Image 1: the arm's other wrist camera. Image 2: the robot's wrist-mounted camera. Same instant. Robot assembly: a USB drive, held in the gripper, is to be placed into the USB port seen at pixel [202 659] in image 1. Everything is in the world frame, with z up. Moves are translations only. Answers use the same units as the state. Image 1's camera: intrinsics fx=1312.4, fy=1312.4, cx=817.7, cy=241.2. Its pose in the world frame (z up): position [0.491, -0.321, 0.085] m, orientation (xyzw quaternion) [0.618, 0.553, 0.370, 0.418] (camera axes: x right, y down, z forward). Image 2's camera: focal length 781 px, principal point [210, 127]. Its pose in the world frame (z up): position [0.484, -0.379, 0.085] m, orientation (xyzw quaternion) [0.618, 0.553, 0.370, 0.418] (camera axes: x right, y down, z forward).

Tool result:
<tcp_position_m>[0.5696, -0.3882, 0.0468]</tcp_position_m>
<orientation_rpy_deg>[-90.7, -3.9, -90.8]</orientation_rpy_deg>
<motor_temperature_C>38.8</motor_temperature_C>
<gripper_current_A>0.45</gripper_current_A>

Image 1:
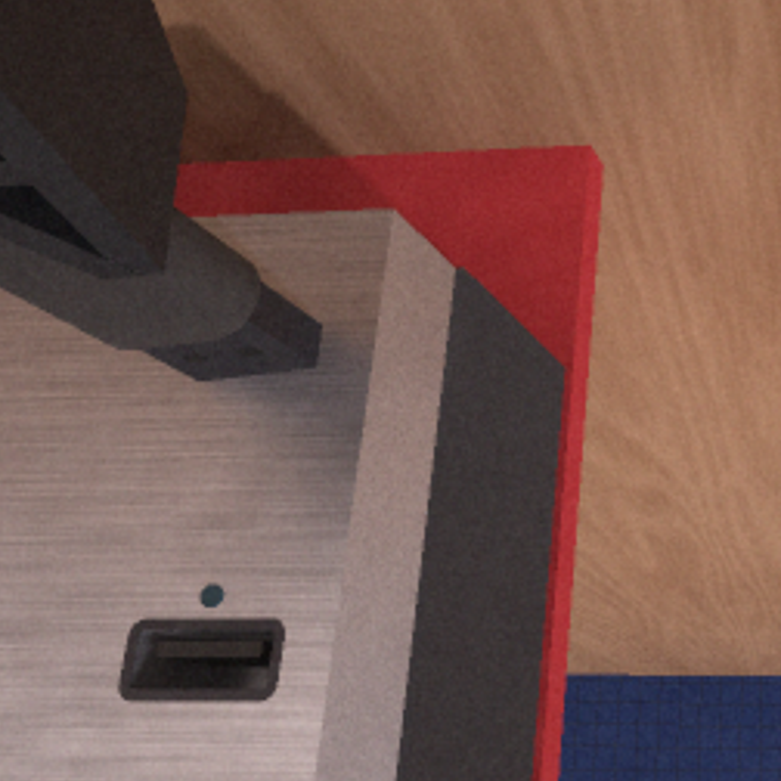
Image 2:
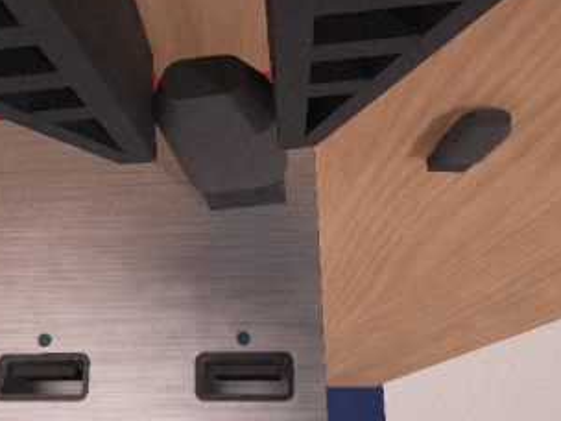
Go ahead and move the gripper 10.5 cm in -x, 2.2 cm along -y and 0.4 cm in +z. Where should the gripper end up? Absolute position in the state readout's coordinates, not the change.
[0.4646, -0.4102, 0.0508]
